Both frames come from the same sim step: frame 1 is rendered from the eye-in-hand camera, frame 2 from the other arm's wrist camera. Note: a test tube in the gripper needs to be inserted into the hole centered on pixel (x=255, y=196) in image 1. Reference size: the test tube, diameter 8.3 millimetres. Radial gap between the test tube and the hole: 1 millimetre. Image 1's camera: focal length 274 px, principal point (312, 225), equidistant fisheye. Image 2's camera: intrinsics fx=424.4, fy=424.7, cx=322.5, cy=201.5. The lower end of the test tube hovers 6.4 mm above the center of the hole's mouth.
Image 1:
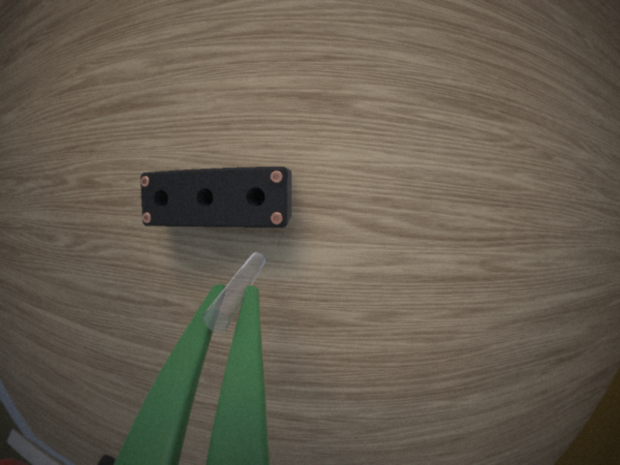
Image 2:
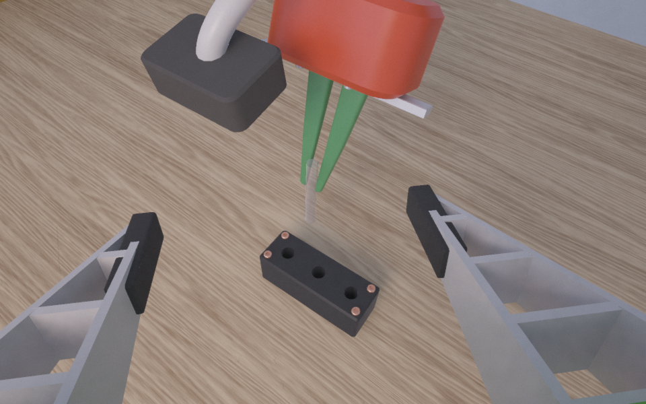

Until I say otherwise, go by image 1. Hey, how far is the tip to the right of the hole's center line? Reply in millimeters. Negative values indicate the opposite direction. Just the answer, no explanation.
1.5
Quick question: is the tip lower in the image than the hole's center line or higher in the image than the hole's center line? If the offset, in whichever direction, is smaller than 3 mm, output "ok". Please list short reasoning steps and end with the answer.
Tip at (257, 259), hole at (255, 196)
Gap along the axis ≈ 6.4 mm
Pushed straight in, it lands at (260, 256)
Its miss has a component of 59.3 px toward the bottom of the picture
Scale that way ≈ 1.84 px/mm
Offset = 59.3 / 1.84 = 32.2 mm
Answer: lower
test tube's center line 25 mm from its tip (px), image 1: (246, 275)
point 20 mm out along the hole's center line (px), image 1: (246, 199)
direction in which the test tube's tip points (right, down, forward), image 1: [0.01, -0.17, 0.99]
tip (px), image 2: (310, 220)
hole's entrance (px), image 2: (288, 253)
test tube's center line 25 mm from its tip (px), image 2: (311, 200)
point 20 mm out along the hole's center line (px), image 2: (287, 238)
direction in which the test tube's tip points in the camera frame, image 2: [-0.04, 0.62, 0.78]
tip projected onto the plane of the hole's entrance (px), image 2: (310, 224)
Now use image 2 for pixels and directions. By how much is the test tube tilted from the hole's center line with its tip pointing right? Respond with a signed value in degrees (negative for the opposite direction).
0
